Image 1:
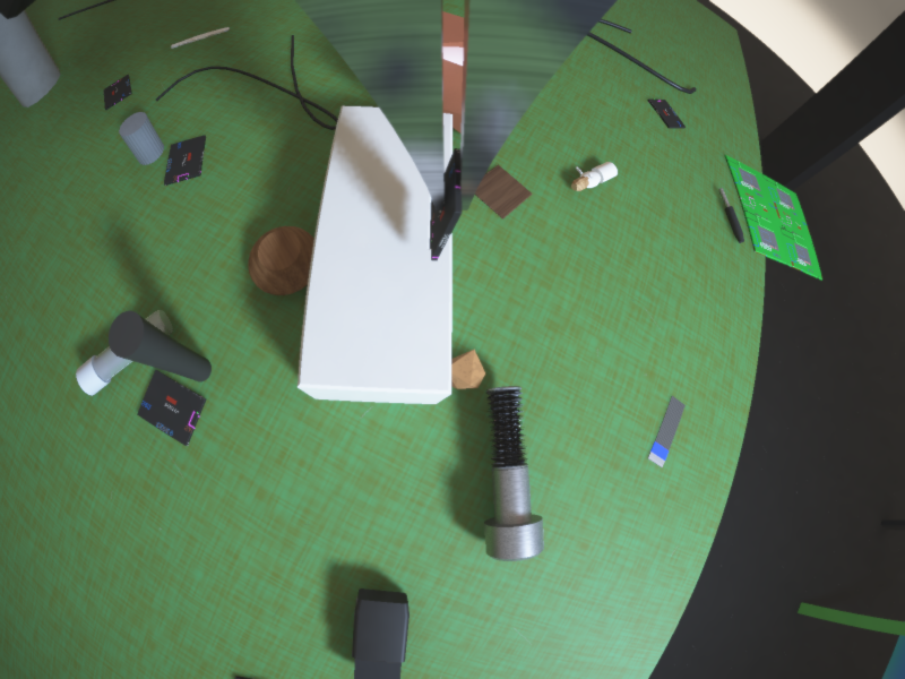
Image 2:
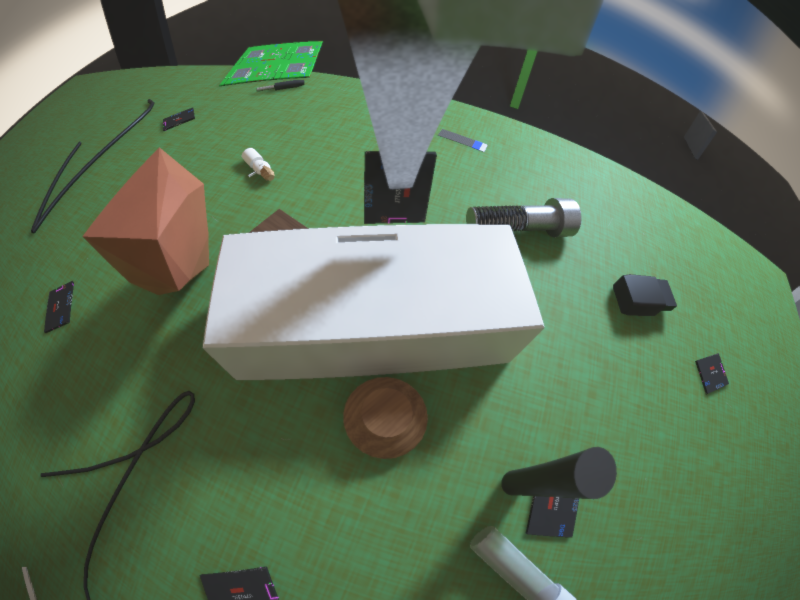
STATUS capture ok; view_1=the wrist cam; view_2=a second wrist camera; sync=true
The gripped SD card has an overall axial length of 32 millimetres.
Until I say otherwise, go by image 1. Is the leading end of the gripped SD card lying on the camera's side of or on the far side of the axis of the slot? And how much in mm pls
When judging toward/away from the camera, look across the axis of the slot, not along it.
Camera's side, 10.5 mm

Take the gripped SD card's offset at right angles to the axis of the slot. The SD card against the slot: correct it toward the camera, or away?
away
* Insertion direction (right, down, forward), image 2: [-0.08, 0.50, 0.86]
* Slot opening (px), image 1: (433, 221)
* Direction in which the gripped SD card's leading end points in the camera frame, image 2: [-0.07, 0.56, 0.82]
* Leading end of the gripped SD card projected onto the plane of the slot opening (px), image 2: (392, 238)
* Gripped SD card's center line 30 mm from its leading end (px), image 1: (456, 182)
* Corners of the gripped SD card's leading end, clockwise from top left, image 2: (363, 220), (424, 219), (425, 223), (364, 224)

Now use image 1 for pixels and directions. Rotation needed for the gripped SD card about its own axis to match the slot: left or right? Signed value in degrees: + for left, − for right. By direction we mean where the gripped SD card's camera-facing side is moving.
0

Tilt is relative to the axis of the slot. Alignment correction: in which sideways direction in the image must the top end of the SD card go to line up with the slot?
Left

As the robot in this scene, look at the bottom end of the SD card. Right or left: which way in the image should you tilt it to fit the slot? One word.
right
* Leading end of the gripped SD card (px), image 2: (394, 221)
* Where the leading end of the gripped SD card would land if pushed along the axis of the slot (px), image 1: (430, 244)
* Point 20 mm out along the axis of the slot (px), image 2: (367, 203)
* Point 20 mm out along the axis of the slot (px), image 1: (441, 192)
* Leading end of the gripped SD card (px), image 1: (434, 231)
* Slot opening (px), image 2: (367, 238)

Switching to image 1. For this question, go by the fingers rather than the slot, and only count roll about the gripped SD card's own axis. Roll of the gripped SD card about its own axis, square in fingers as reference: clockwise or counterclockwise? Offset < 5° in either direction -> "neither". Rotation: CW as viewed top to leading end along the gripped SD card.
neither
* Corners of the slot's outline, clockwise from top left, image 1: (431, 195), (437, 196), (435, 248), (429, 248)
